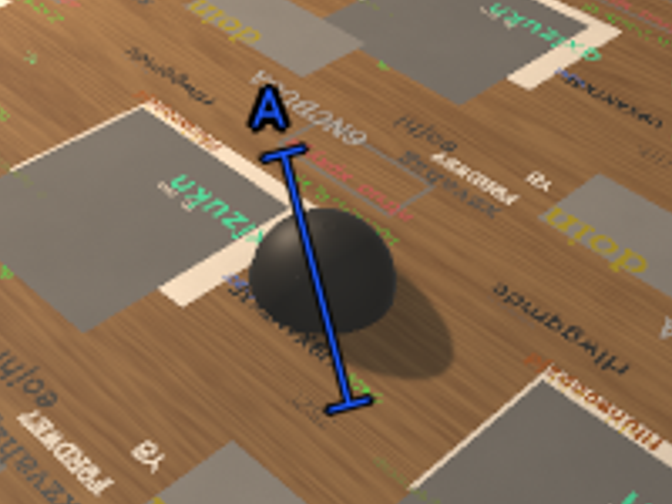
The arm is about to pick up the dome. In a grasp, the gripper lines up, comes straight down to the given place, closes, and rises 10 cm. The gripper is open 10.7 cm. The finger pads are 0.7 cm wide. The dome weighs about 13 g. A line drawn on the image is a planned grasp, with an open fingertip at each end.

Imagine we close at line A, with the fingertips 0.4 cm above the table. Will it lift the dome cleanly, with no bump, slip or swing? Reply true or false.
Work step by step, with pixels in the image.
Open fingertips: [283, 153] and [348, 404]
Way in: clear.
The fingers overlap it by 1.7 cm from their tips.
Width at the pads: 4.1 cm
Once gripped, the pads press on it about 15° from head-on.
Weight: about 13 g
Center of mass: [324, 261], 0.3 cm horizontally from the middle of where it's gripped
The pads can hold that.
Answer: true
